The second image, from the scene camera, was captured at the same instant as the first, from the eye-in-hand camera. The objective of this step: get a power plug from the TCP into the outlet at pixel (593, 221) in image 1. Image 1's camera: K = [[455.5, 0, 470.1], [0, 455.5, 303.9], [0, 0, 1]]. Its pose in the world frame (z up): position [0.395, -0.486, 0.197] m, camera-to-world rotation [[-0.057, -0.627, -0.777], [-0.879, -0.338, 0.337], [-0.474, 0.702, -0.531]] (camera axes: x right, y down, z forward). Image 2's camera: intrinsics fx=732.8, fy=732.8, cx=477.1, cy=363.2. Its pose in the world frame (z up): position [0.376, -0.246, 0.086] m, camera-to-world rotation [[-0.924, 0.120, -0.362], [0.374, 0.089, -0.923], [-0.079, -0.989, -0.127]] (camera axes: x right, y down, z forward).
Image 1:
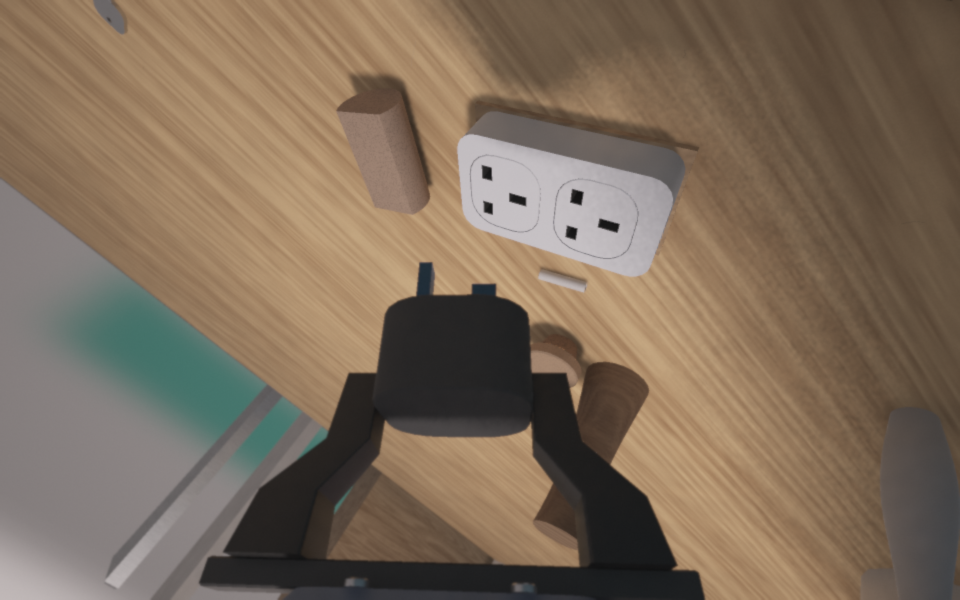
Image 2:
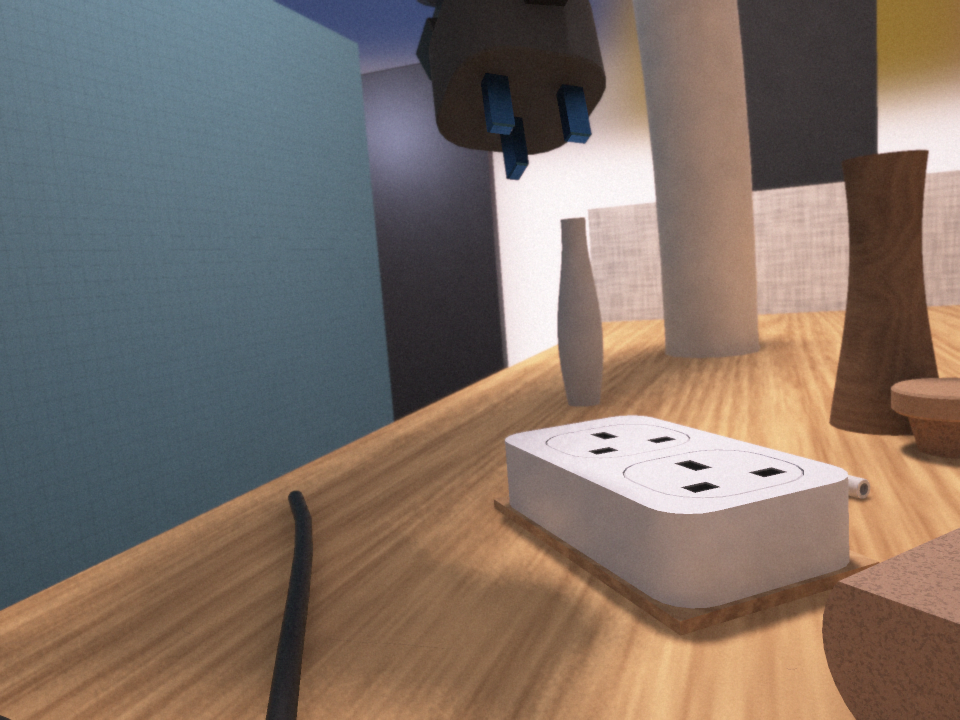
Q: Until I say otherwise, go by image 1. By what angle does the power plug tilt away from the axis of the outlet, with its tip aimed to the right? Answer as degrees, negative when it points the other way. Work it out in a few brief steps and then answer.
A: Tip at [461, 286]
30 mm back along its center line: [457, 372]
If it were straight, that would be at [411, 356]
The difference has a component of 47.3 px to the right
At about 3.42 px/mm, that's 47.3 / 3.42 = 13.8 mm
Its tail end leans asin(13.8 / 30) = 27° that way, so its tip points to the left
=> -27
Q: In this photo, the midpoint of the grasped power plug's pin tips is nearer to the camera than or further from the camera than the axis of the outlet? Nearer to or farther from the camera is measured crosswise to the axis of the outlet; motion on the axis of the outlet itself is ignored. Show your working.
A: Image 1: tip at [461, 286], outlet at [593, 221]
Image 2: tip at [527, 156], outlet at [616, 439]
Let g be the gap along the axis, d the offset away from image 1's camera, and s the offset to the right in image 1
s ≈ -30.1 mm
In image 1 it looks 36.6 mm out along the axis: 0.66 g + 0.74 d + 0.07 s = 36.6
In image 2 it looks 77.9 mm out along the axis: 0.97 g + 0.05 d + 0.23 s = 77.9
Solving: g = 88.8 mm, d = -26.9 mm
=> Nearer
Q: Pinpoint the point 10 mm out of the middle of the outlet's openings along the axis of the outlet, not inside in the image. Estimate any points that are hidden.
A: [585, 234]
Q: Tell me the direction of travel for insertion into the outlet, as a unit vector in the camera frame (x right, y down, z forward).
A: [0.47, -0.70, 0.53]
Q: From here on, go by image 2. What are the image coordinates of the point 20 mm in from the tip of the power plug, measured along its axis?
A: [518, 97]
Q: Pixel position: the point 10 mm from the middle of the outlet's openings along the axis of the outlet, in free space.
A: [614, 410]
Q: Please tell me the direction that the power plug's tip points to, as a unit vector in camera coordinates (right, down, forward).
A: [0.10, 0.93, -0.34]
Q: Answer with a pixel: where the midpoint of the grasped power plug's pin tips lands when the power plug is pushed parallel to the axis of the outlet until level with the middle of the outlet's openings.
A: [548, 471]
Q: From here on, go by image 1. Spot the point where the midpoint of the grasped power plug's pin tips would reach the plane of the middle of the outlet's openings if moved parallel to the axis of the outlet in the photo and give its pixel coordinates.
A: [561, 145]
